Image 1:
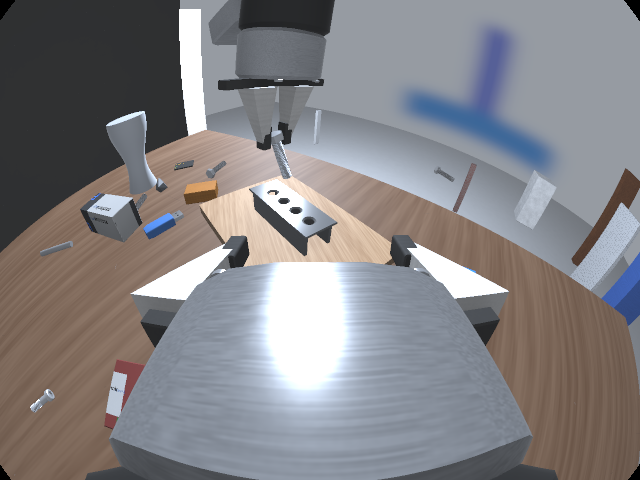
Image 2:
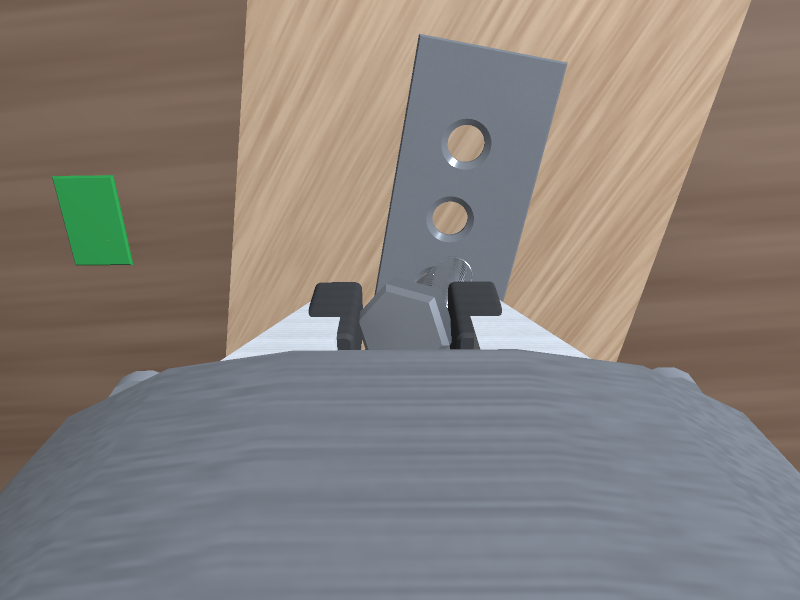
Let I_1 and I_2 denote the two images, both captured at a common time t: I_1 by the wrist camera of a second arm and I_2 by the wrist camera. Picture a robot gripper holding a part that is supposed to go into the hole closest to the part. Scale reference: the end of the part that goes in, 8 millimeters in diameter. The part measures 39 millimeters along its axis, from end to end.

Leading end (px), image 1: (287,176)
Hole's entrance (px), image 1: (283,200)
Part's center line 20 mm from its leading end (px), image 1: (280,155)
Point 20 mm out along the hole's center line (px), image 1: (283,180)
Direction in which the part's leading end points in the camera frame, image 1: [0.19, 0.66, 0.72]
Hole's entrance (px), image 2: (450,219)
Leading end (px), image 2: (454,275)
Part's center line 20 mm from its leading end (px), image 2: (430,299)
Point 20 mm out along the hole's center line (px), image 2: (452,247)
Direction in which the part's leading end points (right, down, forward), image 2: [0.27, -0.25, 0.93]
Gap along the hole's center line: 25 mm
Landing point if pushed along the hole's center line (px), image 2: (451,236)
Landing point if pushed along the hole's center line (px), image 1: (287,202)
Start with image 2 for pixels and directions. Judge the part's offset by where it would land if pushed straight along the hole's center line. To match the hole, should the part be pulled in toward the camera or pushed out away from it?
Pulled in
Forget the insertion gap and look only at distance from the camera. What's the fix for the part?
Move it toward the camera.
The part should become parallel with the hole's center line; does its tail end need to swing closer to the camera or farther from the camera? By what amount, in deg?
10° farther
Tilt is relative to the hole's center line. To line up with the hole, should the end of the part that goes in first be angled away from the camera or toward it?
toward
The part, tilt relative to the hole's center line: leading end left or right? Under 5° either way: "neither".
Right
